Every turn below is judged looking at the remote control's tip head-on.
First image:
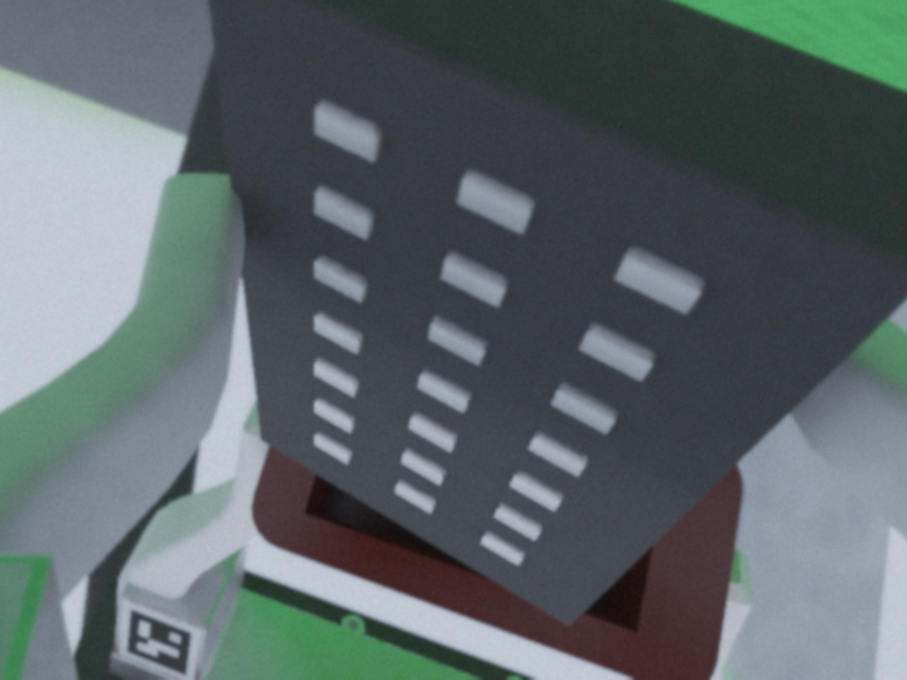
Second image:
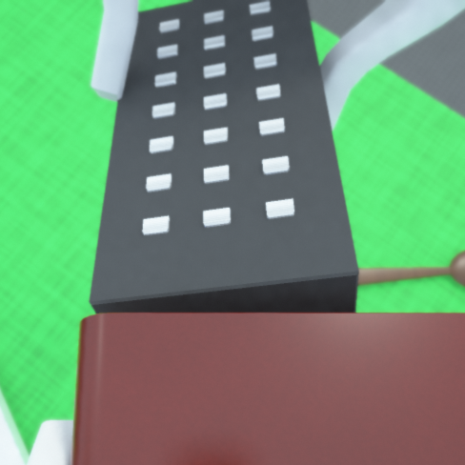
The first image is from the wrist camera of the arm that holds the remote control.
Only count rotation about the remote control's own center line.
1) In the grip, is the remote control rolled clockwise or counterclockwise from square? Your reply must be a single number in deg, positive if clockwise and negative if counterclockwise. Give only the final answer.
-29
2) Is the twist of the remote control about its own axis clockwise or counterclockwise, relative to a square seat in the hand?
counterclockwise
